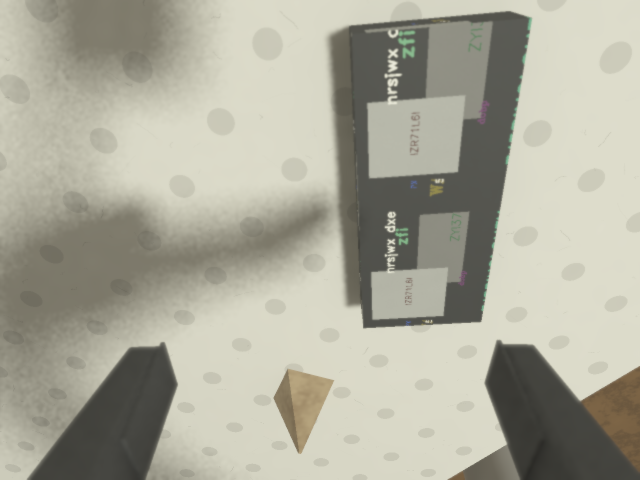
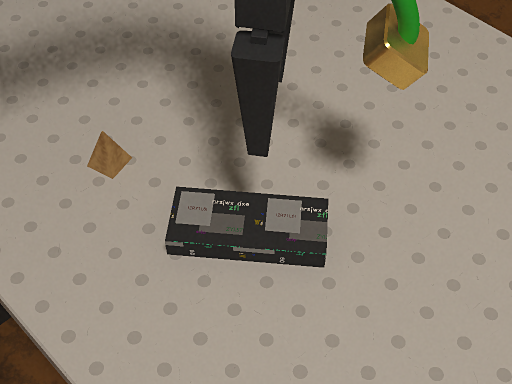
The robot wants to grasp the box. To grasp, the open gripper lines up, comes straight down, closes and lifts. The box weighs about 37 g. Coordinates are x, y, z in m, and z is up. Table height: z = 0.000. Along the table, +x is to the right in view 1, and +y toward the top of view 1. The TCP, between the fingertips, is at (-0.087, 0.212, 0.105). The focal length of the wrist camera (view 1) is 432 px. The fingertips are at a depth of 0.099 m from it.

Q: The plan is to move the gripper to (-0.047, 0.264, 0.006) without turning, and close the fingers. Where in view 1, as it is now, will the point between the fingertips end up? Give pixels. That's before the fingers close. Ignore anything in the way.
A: (440, 43)

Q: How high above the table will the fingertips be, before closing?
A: 0.006 m

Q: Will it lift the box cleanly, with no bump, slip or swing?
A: Yes

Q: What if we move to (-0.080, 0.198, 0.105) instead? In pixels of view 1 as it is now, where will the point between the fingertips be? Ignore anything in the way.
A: (355, 399)

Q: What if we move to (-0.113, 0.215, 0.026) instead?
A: (258, 191)

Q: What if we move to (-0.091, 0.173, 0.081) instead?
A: (314, 383)

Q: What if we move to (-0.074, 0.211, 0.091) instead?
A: (377, 321)

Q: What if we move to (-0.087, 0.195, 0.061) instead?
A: (328, 294)
